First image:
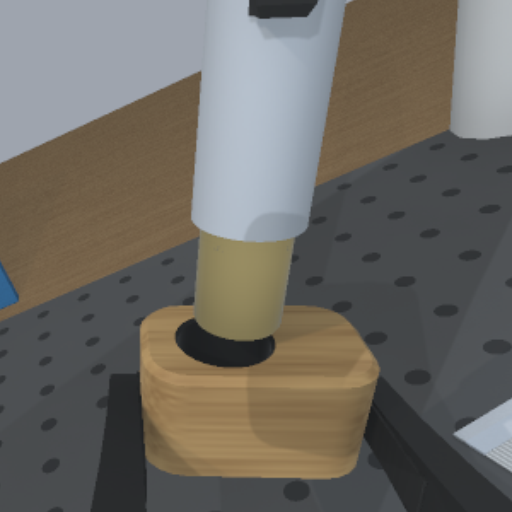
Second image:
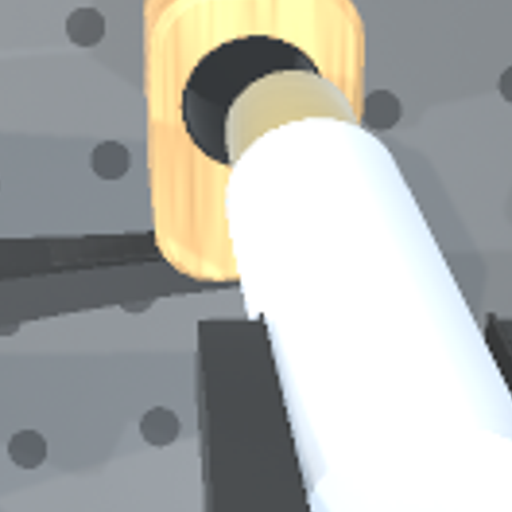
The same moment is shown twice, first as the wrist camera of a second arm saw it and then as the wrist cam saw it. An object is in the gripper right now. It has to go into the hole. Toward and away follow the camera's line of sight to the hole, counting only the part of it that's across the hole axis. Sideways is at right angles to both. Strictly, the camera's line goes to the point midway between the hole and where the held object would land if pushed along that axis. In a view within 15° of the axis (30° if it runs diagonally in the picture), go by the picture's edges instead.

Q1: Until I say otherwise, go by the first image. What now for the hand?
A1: Shift the object 2 mm left and 5 mm to the near side. Then push it straight in.
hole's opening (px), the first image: (224, 339)
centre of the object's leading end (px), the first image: (236, 318)
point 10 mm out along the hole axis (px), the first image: (228, 293)
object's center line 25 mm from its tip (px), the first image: (250, 197)
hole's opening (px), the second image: (253, 103)
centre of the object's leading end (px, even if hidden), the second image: (288, 128)
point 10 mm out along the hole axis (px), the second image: (262, 133)
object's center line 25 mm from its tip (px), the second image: (319, 216)
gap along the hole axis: 2 mm
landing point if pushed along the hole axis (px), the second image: (286, 122)
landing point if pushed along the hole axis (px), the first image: (235, 327)
